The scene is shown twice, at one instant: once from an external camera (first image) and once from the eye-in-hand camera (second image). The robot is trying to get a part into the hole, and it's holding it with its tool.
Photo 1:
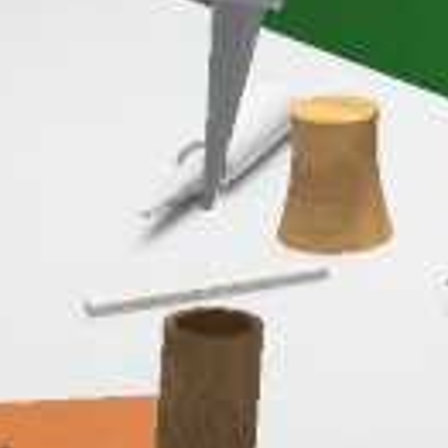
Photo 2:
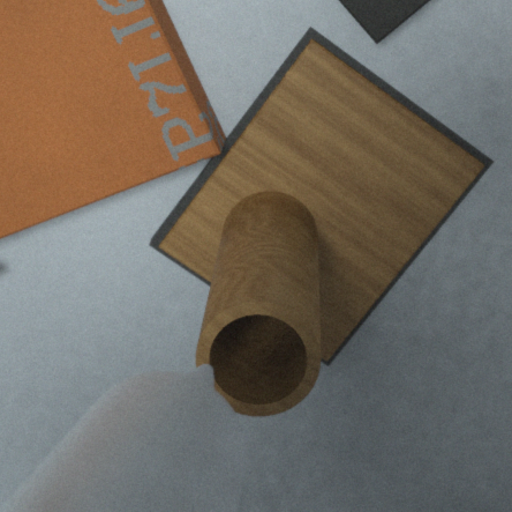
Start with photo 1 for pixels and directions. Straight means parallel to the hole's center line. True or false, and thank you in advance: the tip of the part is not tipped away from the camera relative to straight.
True
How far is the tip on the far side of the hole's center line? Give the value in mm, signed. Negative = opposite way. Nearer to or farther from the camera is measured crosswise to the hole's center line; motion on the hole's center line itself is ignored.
9.9
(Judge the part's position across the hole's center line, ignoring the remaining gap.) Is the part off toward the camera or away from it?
away
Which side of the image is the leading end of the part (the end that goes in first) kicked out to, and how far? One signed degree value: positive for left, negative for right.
5°
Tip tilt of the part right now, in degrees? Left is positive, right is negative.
+5°
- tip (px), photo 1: x=206, y=209
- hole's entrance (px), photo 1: x=214, y=323
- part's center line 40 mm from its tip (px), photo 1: x=237, y=15
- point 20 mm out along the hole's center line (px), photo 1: x=220, y=228
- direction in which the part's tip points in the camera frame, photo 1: [-0.14, 0.99, -0.07]
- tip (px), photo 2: x=205, y=371
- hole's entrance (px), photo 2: x=258, y=360
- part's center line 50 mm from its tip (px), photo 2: x=152, y=474
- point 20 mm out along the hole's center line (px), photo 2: x=252, y=422
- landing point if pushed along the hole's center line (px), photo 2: x=217, y=312
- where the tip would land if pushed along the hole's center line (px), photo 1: x=200, y=306
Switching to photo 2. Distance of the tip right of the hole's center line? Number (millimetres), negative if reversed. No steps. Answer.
-7.5
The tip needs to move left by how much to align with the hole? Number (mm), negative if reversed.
-7.5
